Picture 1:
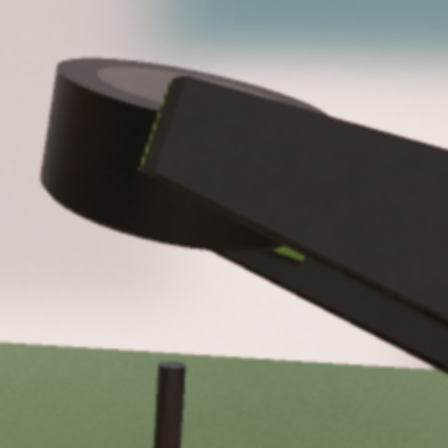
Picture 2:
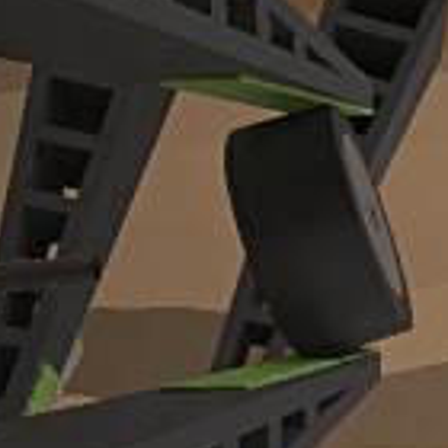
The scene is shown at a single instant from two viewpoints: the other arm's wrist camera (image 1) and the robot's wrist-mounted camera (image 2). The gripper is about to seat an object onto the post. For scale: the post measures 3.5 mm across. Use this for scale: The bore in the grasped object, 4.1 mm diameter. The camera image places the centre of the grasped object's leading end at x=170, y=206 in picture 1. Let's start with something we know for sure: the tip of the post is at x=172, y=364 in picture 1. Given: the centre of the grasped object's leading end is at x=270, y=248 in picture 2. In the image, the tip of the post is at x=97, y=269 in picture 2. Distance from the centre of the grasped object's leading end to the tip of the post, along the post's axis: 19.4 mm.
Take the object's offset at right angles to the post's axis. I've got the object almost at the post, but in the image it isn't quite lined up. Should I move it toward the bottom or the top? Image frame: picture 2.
bottom
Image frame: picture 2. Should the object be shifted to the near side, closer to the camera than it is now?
Yes
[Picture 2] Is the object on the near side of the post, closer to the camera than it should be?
No
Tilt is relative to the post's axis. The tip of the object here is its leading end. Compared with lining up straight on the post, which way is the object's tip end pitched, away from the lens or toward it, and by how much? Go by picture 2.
Away from the lens, 4.4°
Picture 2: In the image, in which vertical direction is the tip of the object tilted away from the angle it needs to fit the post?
Down
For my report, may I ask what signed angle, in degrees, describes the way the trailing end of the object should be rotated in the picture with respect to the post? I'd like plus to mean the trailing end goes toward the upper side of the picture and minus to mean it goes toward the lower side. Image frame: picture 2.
-13.1°
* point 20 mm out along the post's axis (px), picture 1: x=182, y=200
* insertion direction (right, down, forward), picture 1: [-0.04, 0.96, 0.28]
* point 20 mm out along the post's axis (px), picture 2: x=274, y=253
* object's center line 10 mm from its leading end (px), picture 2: x=348, y=223
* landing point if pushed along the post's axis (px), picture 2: x=100, y=262
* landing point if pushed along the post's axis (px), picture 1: x=161, y=366
